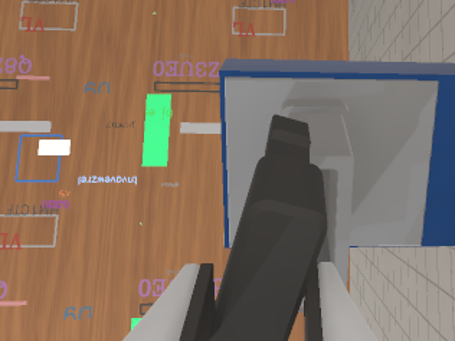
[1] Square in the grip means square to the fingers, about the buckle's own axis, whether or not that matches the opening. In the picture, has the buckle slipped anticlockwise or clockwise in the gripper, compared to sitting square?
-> clockwise
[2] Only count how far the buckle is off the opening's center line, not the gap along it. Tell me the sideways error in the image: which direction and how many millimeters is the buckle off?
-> Left, 10.1 mm
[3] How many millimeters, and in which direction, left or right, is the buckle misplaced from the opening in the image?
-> 10.1 mm, left
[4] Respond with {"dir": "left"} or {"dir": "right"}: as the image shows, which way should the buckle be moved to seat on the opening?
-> {"dir": "right"}
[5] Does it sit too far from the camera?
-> No.
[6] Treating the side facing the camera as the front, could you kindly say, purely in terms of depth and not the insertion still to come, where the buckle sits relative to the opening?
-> In front of it
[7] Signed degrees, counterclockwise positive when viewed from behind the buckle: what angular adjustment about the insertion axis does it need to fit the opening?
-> +16
